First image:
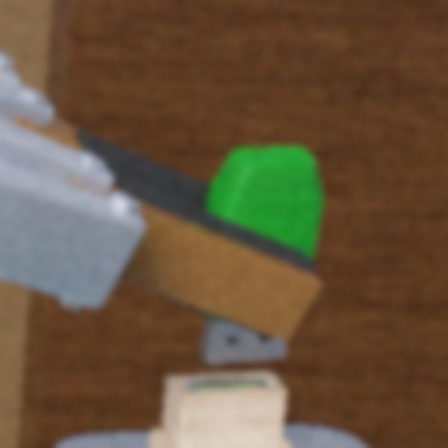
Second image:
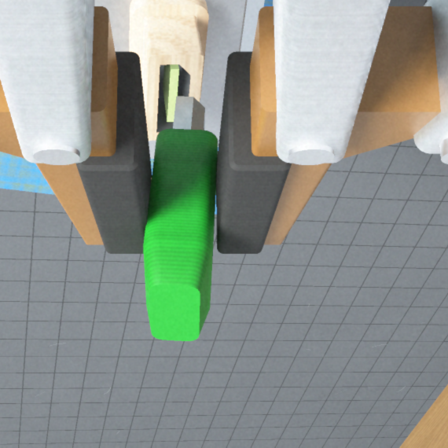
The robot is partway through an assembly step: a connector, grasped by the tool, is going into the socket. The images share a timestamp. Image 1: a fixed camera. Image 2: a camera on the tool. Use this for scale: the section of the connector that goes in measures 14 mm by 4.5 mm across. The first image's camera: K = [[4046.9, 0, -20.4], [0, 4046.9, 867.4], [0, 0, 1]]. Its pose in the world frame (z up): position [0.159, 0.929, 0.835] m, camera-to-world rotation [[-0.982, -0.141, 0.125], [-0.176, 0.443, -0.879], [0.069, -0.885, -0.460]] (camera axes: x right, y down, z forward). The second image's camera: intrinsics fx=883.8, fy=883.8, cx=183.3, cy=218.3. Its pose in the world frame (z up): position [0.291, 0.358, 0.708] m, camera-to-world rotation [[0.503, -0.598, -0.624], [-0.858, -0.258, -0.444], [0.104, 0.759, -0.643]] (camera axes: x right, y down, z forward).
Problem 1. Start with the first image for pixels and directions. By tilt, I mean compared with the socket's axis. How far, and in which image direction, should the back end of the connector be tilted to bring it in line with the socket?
3.2° to the left
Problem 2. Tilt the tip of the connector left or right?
Right
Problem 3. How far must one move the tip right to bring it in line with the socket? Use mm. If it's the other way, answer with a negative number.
-1.6
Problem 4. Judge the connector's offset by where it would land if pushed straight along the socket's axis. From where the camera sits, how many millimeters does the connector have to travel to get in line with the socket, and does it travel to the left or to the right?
1.6 mm, to the left
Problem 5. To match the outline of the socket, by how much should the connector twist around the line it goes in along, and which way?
Clockwise, 3.4°.
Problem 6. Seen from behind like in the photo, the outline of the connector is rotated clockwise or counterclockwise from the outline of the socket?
counterclockwise
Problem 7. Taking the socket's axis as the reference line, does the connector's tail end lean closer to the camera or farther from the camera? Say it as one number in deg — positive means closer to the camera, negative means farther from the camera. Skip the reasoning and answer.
+9.1
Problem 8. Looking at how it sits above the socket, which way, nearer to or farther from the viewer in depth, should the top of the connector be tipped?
Away from the viewer
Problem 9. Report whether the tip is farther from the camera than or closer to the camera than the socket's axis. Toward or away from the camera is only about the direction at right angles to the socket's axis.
Farther
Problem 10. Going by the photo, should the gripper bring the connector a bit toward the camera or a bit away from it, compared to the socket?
A bit toward the camera, 3.4 mm.
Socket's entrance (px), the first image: x=227, y=384
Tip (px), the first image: x=240, y=355
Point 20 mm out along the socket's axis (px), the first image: x=239, y=268
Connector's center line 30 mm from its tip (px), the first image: x=267, y=192
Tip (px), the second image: x=190, y=128
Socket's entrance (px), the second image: x=173, y=99
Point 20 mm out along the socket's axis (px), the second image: x=186, y=191
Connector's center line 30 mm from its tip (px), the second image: x=178, y=277
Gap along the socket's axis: 4.0 mm
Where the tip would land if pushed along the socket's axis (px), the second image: x=187, y=112
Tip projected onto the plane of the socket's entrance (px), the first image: x=237, y=377
